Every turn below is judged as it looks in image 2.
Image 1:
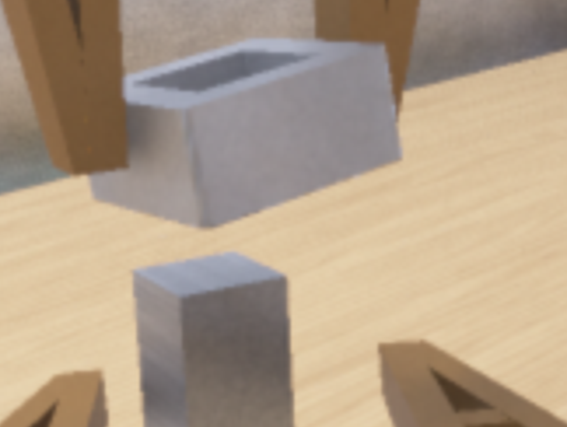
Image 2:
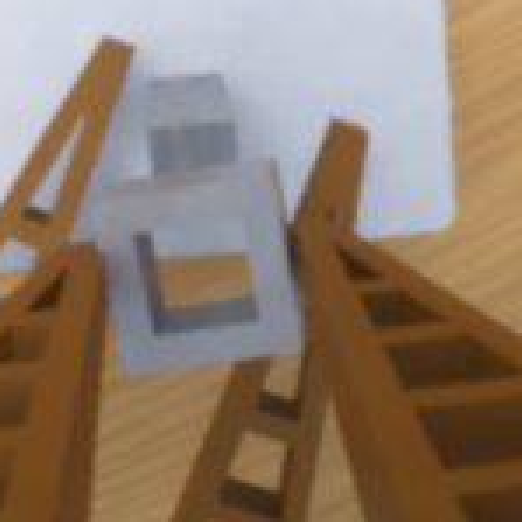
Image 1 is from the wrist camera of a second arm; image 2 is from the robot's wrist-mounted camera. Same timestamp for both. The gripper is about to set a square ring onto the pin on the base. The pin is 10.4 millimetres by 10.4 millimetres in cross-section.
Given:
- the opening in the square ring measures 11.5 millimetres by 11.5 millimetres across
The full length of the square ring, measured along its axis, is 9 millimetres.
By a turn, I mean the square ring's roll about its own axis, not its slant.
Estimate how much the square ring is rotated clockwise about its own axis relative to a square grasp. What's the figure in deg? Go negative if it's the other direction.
-6
